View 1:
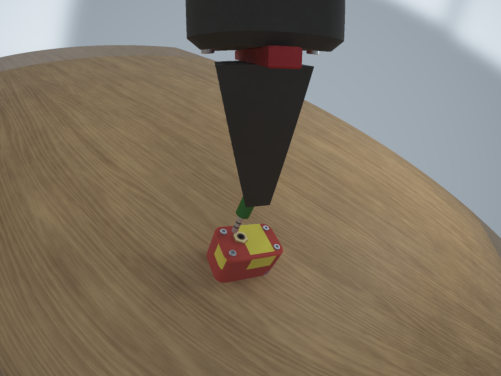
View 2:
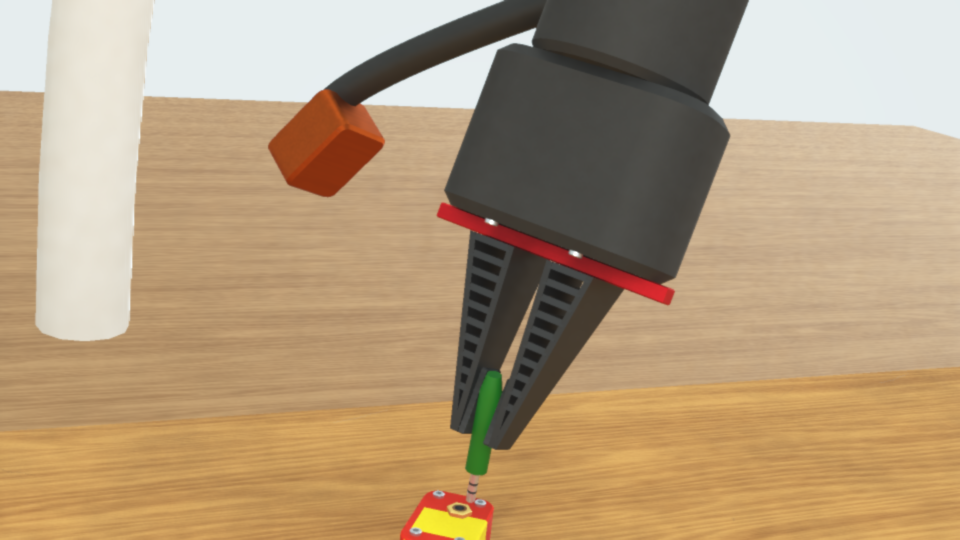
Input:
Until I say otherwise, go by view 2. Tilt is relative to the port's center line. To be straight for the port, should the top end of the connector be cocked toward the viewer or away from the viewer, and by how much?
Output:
Away from the viewer, 6°
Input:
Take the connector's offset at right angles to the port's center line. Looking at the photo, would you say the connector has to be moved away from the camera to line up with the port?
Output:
No
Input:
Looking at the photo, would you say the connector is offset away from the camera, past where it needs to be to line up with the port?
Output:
Yes
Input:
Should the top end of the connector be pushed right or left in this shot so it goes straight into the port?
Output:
Left.
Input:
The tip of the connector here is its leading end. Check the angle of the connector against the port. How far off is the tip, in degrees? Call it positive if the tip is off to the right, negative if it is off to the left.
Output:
-4°
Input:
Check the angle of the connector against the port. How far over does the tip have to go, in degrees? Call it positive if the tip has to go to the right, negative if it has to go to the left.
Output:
+4°
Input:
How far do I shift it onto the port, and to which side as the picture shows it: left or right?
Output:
4 mm to the left
